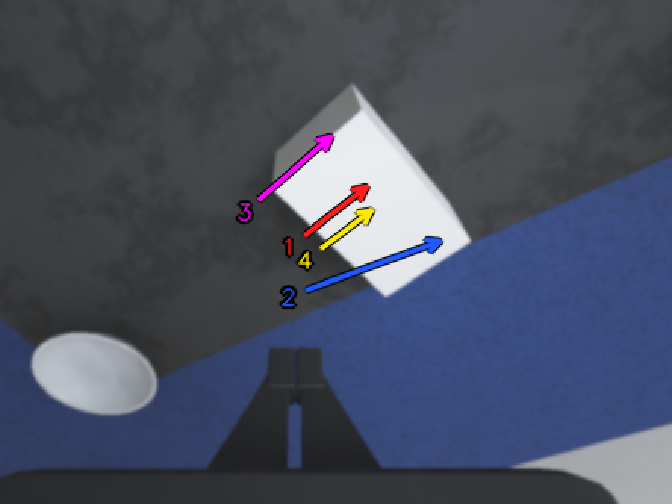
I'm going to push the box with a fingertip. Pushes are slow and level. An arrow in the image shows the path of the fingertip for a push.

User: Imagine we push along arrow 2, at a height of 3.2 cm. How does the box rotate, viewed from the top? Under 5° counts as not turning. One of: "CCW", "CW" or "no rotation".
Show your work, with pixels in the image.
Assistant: The push goes from (307, 289) to (439, 241).
In the image, it goes mostly right.
The center of mass is at (369, 194). Projected to the push's height, it's at (371, 202).
The push's line passes below the center of mass.
Pushing right, below the center of mass, turns it counterclockwise.
Answer: CCW
